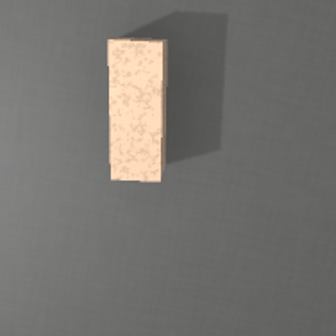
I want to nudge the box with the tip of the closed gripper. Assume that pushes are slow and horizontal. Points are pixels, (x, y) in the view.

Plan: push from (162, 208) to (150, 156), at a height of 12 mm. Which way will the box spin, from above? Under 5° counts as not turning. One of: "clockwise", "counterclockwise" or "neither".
neither

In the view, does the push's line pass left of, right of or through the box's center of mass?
Through it

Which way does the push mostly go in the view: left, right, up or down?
up
